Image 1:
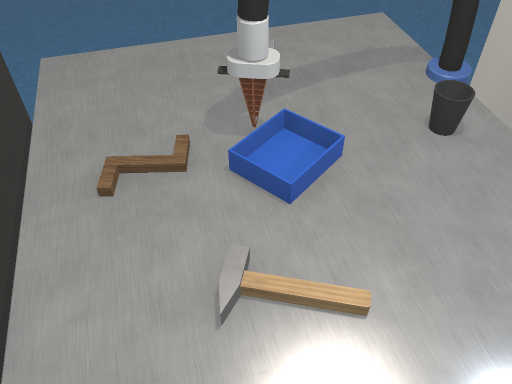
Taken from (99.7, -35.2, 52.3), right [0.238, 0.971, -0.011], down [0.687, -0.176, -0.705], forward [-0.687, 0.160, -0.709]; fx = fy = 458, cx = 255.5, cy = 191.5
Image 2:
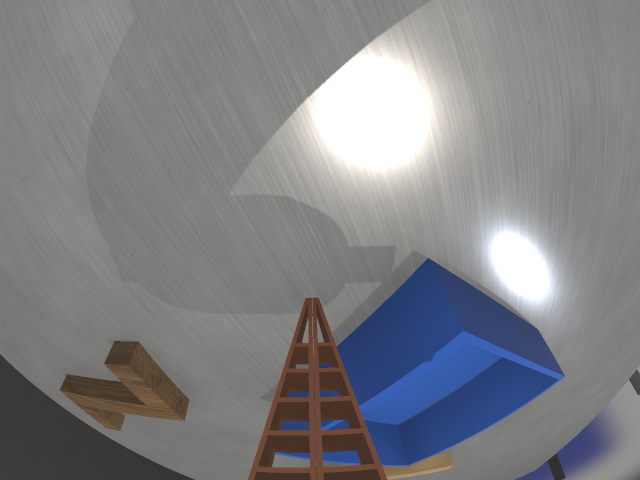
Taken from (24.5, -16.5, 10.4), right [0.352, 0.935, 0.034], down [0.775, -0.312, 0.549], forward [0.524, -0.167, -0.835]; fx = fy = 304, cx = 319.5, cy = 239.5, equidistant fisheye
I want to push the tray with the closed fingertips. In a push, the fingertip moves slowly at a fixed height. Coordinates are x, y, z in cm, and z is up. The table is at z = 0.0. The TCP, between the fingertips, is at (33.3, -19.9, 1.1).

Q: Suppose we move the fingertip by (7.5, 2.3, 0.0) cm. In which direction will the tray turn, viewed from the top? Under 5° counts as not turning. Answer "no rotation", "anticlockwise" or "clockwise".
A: no rotation
